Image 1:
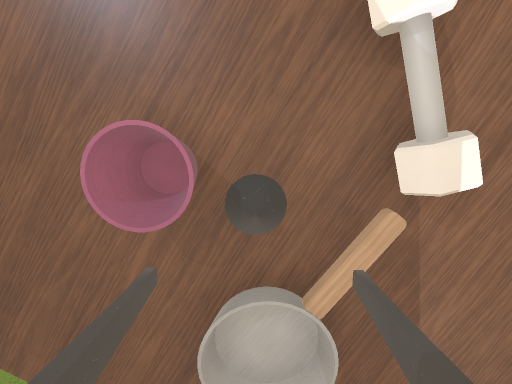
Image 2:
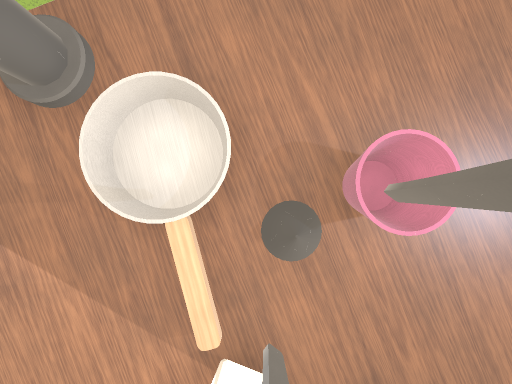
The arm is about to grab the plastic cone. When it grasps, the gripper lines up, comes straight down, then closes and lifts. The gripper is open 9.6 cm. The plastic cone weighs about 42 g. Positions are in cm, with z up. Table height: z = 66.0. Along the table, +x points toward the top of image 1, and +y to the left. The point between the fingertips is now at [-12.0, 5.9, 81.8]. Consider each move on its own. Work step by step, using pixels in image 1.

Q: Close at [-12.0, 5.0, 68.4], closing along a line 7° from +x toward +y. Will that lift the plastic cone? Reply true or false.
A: Open fingertips: [260, 158] and [271, 255]
Their height above the table: 2.4 cm
Way in: clear.
The fingers overlap it by 1.1 cm from their tips.
They meet a corner or a slope.
That's too steep for friction to hold.
Answer: false

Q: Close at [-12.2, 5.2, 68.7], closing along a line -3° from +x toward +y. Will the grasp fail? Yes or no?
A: Open fingertips: [260, 259] and [266, 160]
Their height above the table: 2.7 cm
Way in: clear.
The fingers overlap it by 1.1 cm from their tips.
They meet a corner or a slope.
That's too steep for friction to hold.
Answer: Yes

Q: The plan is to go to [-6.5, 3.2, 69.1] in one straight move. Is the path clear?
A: Path of the gripper's tip: [255, 275] to [285, 151]
Height above the table: 15.8 cm to 3.1 cm
Nothing is in the way.
Answer: Yes
